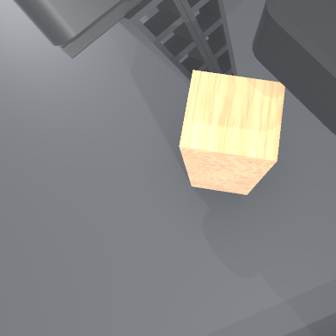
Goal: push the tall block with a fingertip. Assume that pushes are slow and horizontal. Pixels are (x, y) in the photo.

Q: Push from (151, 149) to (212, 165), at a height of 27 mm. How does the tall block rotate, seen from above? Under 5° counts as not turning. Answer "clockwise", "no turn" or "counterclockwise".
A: counterclockwise
